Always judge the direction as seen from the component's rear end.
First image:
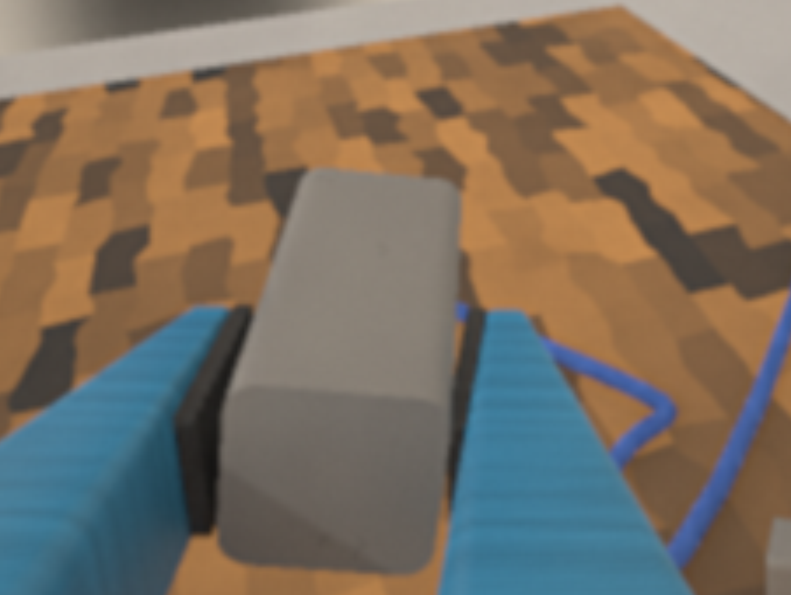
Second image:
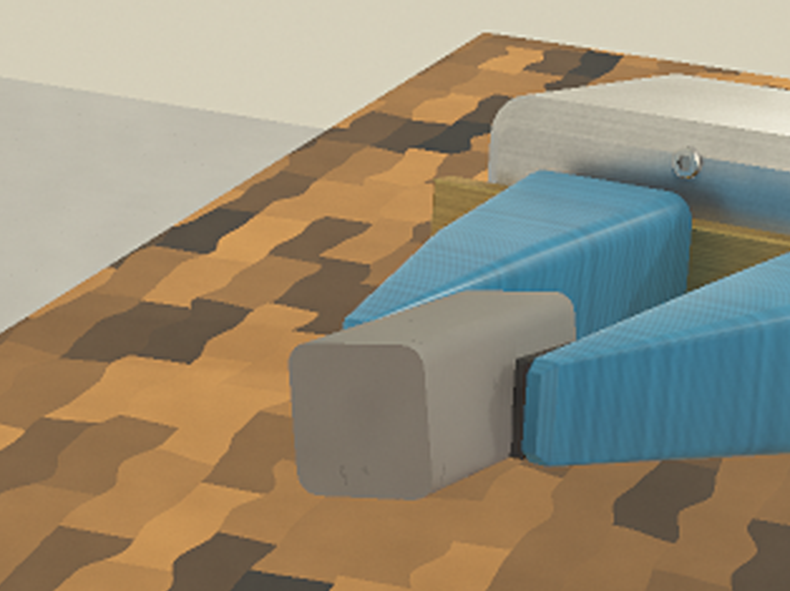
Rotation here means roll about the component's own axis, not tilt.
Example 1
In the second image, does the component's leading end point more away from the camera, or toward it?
toward
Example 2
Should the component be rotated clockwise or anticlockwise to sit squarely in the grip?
anticlockwise
